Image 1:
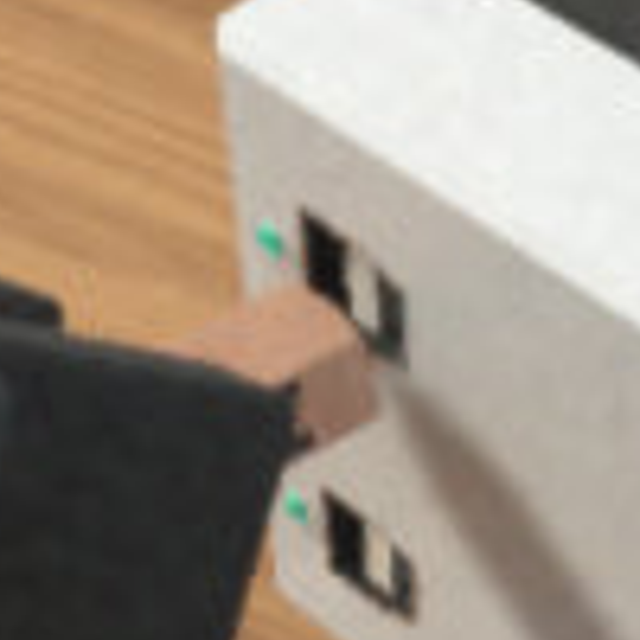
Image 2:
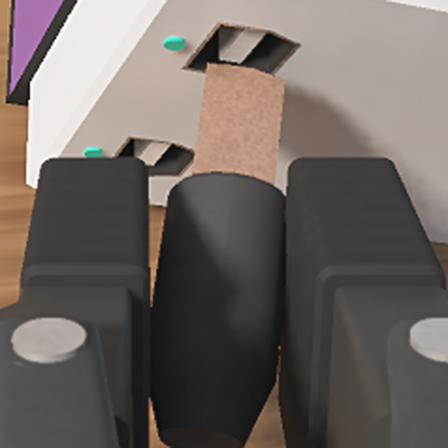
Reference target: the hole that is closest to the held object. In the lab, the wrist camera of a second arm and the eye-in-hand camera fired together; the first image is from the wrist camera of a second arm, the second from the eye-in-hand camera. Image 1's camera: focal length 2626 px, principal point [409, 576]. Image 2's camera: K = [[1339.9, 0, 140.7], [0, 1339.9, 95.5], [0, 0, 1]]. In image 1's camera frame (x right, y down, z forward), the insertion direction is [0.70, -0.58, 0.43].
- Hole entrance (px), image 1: [353, 295]
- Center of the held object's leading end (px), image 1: [340, 355]
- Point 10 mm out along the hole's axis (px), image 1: [229, 387]
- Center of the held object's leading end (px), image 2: [244, 88]
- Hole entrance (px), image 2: [243, 53]
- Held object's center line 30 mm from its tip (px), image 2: [206, 392]
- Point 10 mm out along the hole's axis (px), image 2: [247, 150]
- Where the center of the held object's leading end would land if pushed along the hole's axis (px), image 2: [243, 67]
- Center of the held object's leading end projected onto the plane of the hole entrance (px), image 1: [368, 334]
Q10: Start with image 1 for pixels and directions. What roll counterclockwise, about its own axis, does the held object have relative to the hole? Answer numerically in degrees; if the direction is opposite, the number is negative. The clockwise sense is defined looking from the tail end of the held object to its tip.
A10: 18.9
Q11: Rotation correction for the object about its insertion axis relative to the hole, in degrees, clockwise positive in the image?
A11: +18.9
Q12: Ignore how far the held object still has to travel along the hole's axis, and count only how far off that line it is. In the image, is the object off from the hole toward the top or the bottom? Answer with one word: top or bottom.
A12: bottom
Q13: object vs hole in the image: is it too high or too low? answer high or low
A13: low
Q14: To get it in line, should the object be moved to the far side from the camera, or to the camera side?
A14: To the camera side, 1.5 mm.
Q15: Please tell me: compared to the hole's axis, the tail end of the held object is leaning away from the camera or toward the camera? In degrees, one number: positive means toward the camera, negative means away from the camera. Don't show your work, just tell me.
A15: -4.0
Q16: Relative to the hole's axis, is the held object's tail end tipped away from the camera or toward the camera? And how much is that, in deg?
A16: Away, 4.0°
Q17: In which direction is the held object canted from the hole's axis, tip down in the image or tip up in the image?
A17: Down
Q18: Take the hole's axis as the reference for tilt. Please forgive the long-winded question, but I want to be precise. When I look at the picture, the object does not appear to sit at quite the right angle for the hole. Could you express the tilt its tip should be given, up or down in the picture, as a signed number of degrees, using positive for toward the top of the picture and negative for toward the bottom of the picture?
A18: +8.4°
